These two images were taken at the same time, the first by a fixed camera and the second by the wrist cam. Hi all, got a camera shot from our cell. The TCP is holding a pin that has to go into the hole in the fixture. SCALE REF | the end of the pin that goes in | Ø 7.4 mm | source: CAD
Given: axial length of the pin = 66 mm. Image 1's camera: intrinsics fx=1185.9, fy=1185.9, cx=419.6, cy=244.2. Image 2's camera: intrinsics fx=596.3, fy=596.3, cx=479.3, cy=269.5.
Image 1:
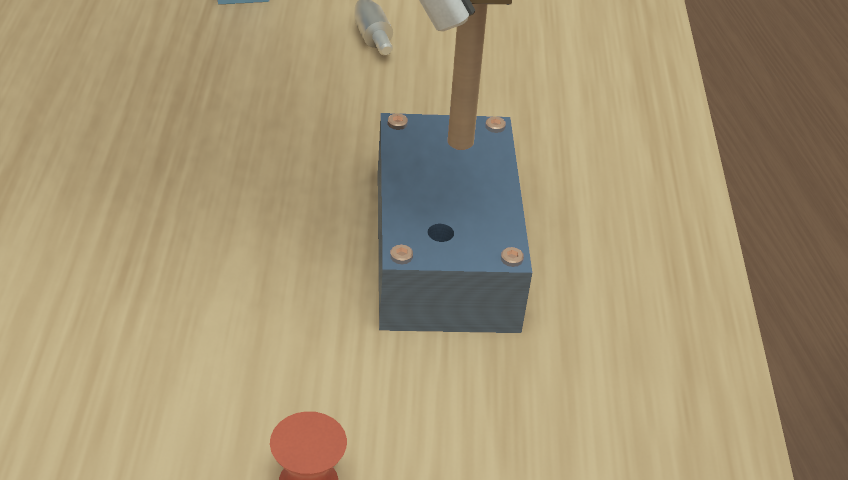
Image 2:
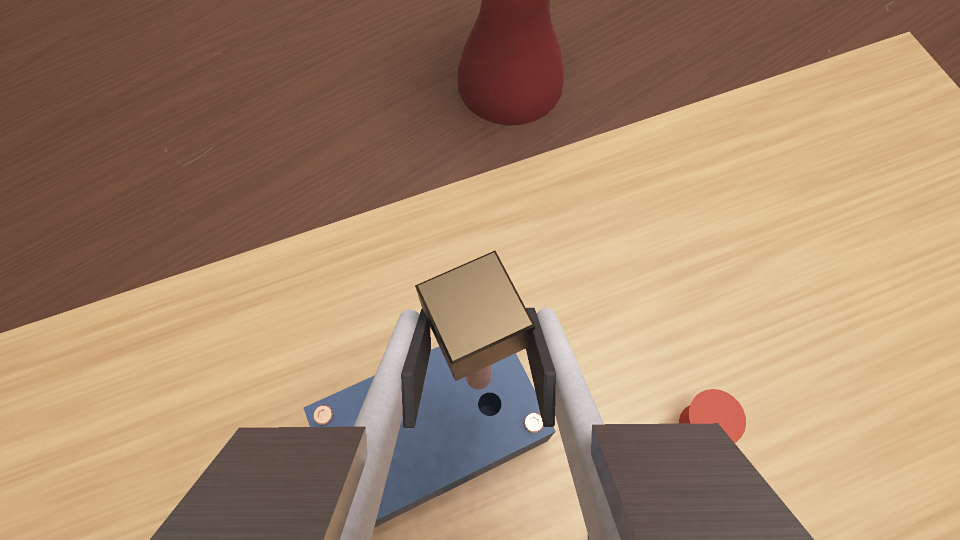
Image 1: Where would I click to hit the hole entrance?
(440, 232)
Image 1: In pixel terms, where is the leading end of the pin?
(460, 144)
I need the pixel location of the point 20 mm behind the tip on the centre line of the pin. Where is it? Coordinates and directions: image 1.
(465, 85)
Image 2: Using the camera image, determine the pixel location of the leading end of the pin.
(478, 377)
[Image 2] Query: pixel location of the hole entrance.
(489, 404)
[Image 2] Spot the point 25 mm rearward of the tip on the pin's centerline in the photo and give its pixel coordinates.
(477, 356)
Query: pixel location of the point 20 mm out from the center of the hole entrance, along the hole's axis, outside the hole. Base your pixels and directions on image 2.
(490, 391)
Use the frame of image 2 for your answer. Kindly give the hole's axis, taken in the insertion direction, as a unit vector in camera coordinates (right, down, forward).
[0.00, 0.39, 0.92]
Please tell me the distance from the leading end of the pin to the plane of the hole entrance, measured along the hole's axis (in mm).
32 mm
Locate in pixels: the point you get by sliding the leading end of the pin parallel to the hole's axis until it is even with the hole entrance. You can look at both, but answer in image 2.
(478, 398)
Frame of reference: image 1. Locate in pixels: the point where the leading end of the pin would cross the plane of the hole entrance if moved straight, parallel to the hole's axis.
(451, 227)
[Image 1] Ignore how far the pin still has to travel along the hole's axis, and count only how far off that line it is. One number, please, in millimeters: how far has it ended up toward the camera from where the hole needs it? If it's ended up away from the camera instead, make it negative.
-3 mm
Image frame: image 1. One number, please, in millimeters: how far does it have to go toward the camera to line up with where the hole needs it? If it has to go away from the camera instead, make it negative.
+3 mm
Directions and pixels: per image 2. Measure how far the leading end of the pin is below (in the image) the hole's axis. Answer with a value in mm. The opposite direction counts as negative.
-2
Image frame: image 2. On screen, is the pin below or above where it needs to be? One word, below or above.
above
